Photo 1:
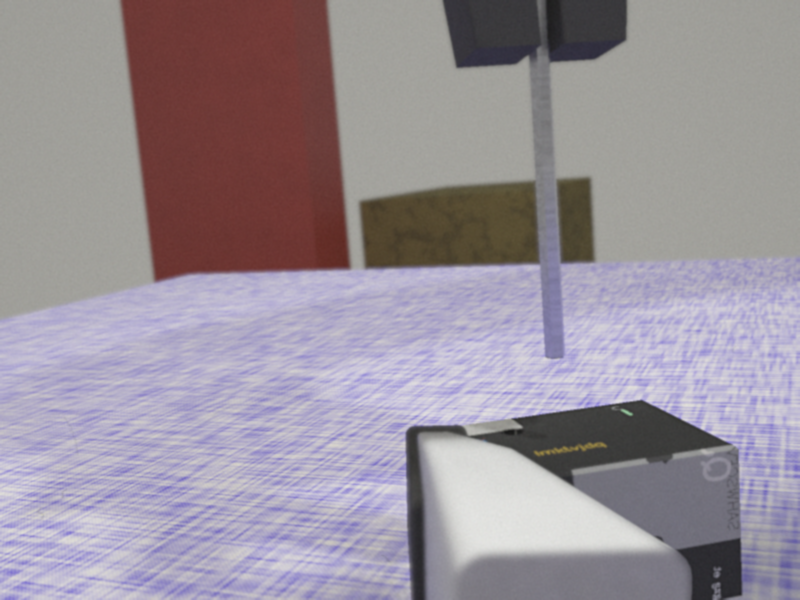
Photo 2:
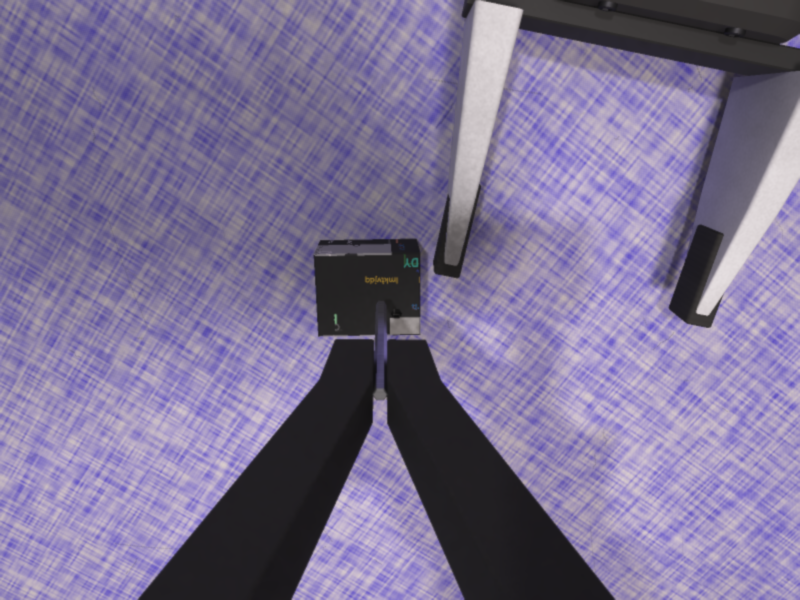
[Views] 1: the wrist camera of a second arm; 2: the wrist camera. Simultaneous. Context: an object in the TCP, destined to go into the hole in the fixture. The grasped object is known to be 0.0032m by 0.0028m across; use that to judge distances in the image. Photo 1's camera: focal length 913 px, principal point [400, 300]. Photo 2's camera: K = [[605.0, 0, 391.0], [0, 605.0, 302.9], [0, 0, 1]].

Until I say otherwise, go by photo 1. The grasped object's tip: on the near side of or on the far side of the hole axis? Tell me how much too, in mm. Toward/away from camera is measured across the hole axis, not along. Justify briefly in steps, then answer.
Photo 1: tip at [555, 357], hole at [512, 431]
Photo 2: tip at [381, 304], hole at [396, 313]
Let g be the gap along the axis, d the offset away from photo 1's camera, and s the offset to the right in photo 1
s ≈ 7.2 mm
In photo 1 it looks 10.8 mm out along the axis: 0.95 g + 0.3 d - 0.01 s = 10.8
In photo 2 it looks -3.1 mm out along the axis: 0.32 g + 0.87 d - 0.37 s = -3.1
Solving: g = 13.1 mm, d = -5.3 mm
So: 5.3 mm to the near side
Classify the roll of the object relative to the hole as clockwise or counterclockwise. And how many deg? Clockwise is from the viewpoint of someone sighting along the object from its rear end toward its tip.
2 degrees clockwise
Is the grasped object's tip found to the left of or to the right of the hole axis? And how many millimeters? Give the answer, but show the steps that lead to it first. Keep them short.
Tip at [555, 357], hole at [512, 431]
Gap along the axis ≈ 13.0 mm
Pushed straight in, it lands at [559, 440]
Its miss has a component of 46.8 px right
Scale that way ≈ 6.49 px/mm
Offset = 46.8 / 6.49 = 7.2 mm
So: 7.2 mm right
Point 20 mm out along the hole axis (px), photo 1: [504, 308]
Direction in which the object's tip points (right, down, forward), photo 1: [0.08, 0.99, 0.15]
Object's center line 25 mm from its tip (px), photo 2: [380, 332]
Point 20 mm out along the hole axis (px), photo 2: [398, 334]
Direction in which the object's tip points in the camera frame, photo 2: [-0.01, -0.30, 0.95]
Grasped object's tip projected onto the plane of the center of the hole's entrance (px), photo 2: [381, 292]
